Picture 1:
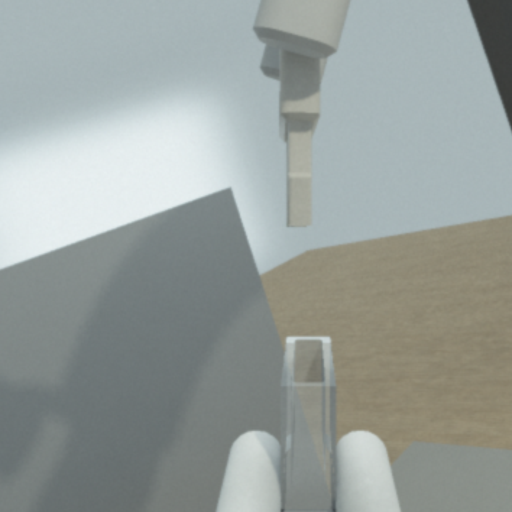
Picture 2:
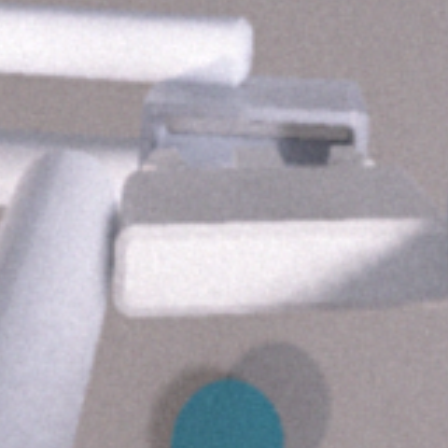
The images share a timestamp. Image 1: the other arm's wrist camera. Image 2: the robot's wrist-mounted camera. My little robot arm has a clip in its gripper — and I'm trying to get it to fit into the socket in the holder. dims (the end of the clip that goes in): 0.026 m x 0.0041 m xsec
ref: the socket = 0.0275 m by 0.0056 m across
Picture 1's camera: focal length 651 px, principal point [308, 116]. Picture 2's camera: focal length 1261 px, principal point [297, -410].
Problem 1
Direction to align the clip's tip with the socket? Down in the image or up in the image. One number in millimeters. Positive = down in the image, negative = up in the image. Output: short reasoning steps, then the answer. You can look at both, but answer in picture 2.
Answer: Tip at [253, 165], socket at [253, 142]
Gap along the axis ≈ 24.0 mm
Pushed straight in, it lands at [257, 126]
Its miss has a component of 15.3 px up in the image
Scale that way ≈ 7.9 px/mm
Offset = 15.3 / 7.9 = 1.9 mm
Final answer: 1.9

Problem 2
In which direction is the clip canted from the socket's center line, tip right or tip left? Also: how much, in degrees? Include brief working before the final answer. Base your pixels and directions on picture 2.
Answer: Tip at [253, 165]
30 mm back along its center line: [277, 233]
If it were straight, that would be at [245, 234]
The difference has a component of 32.1 px right
At about 10.61 px/mm, that's 32.1 / 10.61 = 3.0 mm
Its tail end leans asin(3.0 / 30) = 6° that way, so its tip points left
Final answer: 6° left
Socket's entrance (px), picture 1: [308, 358]
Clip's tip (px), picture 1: [298, 226]
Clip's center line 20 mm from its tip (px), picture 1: [297, 121]
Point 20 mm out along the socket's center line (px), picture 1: [308, 248]
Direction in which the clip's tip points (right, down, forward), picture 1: [0.00, 0.98, -0.18]
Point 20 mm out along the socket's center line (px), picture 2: [249, 175]
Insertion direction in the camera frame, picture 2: [-0.01, 0.23, 0.97]
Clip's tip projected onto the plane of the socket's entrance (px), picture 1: [297, 357]

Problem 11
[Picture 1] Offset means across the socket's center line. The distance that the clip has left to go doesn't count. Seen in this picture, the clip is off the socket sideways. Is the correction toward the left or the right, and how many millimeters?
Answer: Toward the right, 2.0 mm
